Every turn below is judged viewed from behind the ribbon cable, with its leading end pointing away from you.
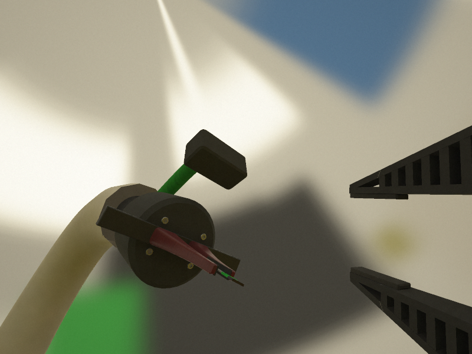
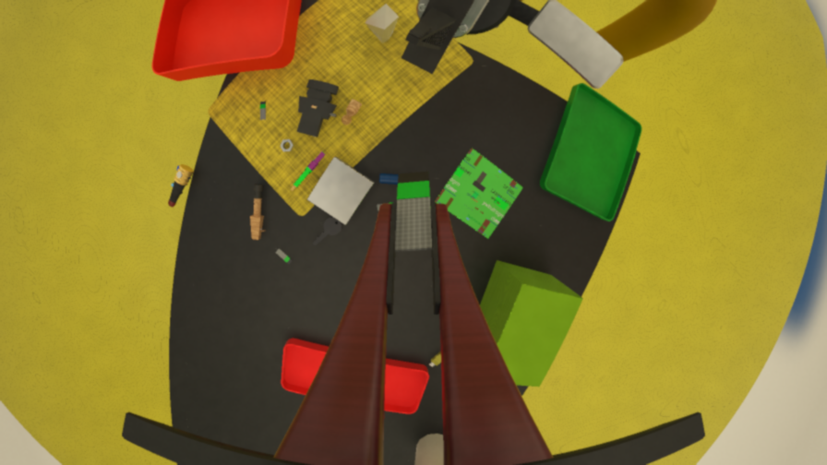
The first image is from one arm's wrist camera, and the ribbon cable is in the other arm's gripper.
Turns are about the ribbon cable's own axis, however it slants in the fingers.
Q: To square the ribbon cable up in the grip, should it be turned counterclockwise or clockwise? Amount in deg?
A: 7° clockwise

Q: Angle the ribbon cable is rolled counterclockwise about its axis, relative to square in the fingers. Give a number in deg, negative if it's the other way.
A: 7
